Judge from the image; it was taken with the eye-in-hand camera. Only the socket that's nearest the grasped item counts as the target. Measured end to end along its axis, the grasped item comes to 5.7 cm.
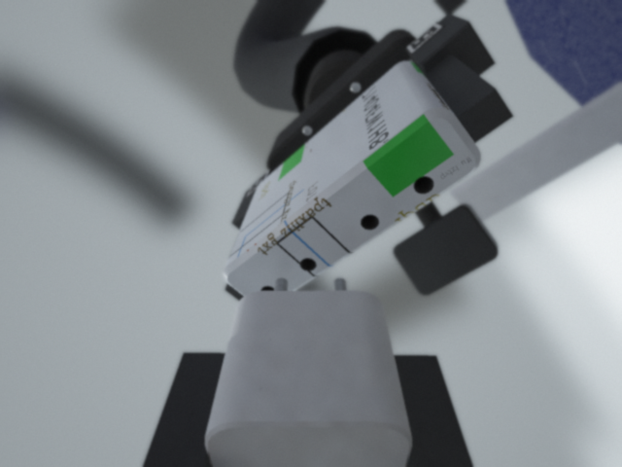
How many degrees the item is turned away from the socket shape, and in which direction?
42° clockwise
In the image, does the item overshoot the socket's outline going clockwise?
Yes.
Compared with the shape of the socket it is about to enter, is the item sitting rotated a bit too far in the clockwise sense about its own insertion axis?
Yes
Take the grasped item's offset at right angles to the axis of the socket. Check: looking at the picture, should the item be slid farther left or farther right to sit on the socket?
Farther left
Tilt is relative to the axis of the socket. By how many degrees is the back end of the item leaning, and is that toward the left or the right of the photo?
4°, toward the right.
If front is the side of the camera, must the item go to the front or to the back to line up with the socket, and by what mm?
To the back, 3.3 mm.
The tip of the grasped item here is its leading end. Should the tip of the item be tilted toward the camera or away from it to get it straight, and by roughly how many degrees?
Toward the camera, 2°
